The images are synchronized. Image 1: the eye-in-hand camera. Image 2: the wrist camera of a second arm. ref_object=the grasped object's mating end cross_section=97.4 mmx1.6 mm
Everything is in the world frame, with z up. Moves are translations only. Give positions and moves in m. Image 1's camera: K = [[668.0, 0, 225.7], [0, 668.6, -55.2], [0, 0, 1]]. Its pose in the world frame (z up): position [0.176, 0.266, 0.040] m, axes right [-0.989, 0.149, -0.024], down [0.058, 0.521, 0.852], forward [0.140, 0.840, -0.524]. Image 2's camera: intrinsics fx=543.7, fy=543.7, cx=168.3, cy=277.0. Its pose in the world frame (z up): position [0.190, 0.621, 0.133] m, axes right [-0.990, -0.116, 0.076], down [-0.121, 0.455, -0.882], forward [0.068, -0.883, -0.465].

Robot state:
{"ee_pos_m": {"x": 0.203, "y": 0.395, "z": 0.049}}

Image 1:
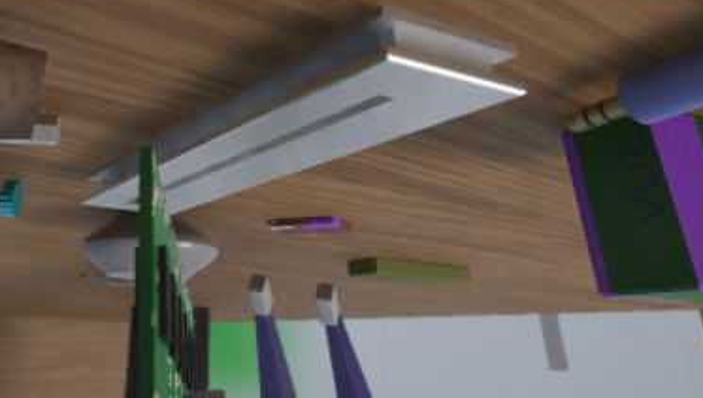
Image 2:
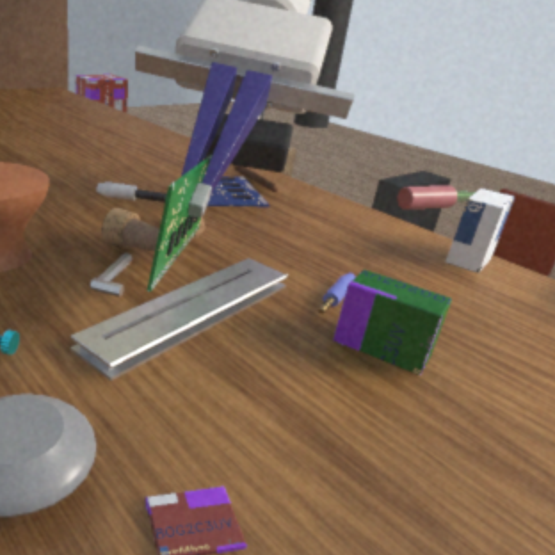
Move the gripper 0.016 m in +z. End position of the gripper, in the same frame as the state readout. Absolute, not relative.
{"x": 0.203, "y": 0.395, "z": 0.065}
